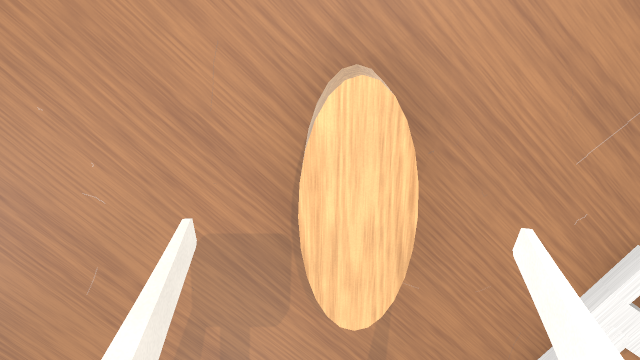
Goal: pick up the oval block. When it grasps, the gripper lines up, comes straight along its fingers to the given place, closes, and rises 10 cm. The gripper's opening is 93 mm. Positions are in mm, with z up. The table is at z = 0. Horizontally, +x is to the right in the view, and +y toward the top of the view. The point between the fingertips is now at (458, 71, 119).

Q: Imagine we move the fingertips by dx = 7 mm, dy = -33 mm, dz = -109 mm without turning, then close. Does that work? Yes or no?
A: Yes

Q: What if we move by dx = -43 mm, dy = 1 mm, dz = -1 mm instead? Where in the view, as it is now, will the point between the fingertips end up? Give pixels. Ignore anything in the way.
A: (208, 227)

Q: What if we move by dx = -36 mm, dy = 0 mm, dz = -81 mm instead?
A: (267, 149)
